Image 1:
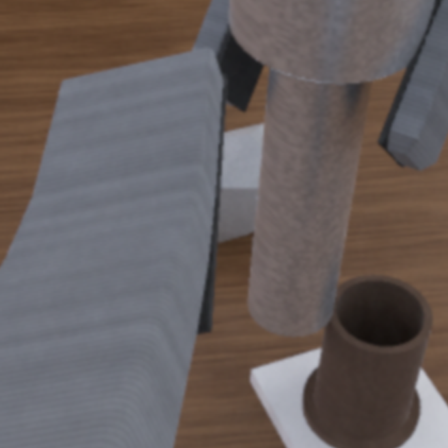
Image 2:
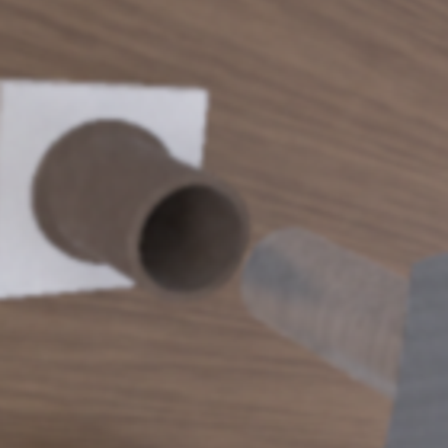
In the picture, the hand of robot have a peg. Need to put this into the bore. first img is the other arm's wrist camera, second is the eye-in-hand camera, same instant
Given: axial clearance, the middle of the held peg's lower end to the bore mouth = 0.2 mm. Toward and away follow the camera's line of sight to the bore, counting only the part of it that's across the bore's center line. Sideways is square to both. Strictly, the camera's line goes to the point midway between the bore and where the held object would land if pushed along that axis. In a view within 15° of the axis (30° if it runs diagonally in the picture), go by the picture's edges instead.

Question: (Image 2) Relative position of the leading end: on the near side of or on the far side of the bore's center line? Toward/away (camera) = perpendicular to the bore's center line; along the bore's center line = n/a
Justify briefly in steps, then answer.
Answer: Image 2: leading end at x=279, y=272, bore at x=191, y=239
Image 1: leading end at x=289, y=310, bore at x=380, y=312
Let g be the gap along the axis, d the offset away from image 2's camera, and s the offset downward in image 2
s ≈ -1.7 mm
In image 2 it looks 12.6 mm out along the axis: 0.55 g + 0.83 d + 0.01 s = 12.6
In image 1 it looks -2.8 mm out along the axis: 0.68 g - 0.11 d + 0.72 s = -2.8
Solving: g = 0.1 mm, d = 15.1 mm
Answer: far side
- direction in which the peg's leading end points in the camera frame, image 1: [-0.07, 0.70, 0.71]
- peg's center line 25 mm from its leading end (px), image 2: x=389, y=332
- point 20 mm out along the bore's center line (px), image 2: x=275, y=286
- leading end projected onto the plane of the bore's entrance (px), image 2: x=278, y=272
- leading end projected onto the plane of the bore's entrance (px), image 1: x=289, y=311
